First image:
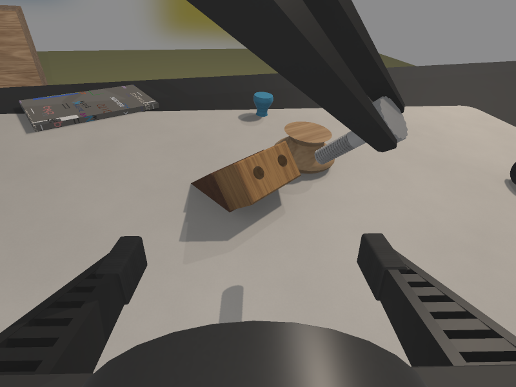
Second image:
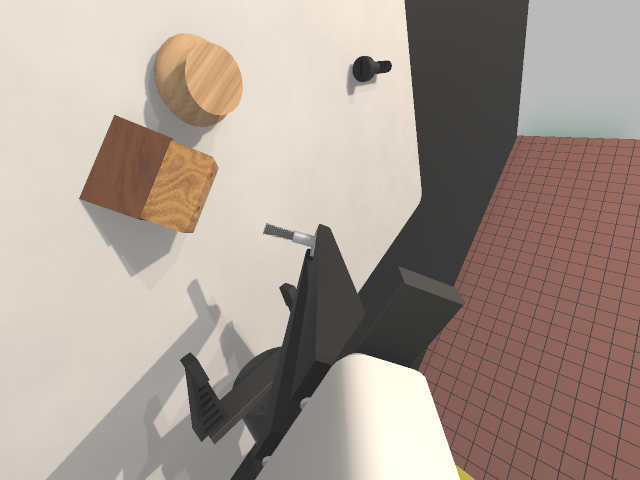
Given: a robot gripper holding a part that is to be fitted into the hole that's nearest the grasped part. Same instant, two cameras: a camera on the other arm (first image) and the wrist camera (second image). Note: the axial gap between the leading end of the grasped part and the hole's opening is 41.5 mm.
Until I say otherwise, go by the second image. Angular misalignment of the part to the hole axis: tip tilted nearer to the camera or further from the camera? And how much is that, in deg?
Further, 6°
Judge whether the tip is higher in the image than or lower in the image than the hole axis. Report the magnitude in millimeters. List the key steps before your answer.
Tip at (264, 228), hole at (197, 212)
Gap along the axis ≈ 41.5 mm
Pushed straight in, it lands at (201, 205)
Its miss has a component of 8.5 px toward the top of the picture
Scale that way ≈ 1.62 px/mm
Offset = 8.5 / 1.62 = 5.2 mm
So: Higher, 5.2 mm
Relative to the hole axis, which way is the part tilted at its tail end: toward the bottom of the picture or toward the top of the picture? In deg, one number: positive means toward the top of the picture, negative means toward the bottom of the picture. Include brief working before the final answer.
Tip at (264, 228)
30 mm back along its center line: (309, 240)
If it were straight, that would be at (307, 244)
The difference has a component of 3.8 px toward the top of the picture
At about 1.5 px/mm, that's 3.8 / 1.5 = 2.5 mm
Its tail end leans asin(2.5 / 30) = 5° that way, so its tip points toward the bottom of the picture
So: 5
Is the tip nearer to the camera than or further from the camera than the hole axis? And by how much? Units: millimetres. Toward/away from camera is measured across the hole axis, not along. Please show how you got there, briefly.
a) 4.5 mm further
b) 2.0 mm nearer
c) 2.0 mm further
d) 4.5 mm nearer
The second image: tip at (264, 228), hole at (197, 212)
The first image: tip at (319, 157), hole at (258, 172)
Let g be the gap along the axis, d the offset away from the second image's camera, and s the offset downward in the second image
s ≈ -5.2 mm
In the second image it looks 41.6 mm out along the axis: 0.98 g + 0.18 d = 41.6
In the first image it looks 4.0 mm across the axis (down is positive): 1.0 d + 0.1 s = 4.0
Solving: g = 41.6 mm, d = 4.5 mm
So: a
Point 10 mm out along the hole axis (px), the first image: (269, 168)
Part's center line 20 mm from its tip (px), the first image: (353, 139)
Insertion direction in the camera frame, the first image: [-0.59, 0.18, 0.79]
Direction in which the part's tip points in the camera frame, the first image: [-0.60, 0.31, 0.74]
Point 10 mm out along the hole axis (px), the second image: (213, 218)
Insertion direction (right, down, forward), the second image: [-0.92, -0.35, -0.19]
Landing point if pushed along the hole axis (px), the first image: (267, 176)
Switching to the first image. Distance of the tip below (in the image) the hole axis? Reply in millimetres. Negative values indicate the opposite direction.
3.9
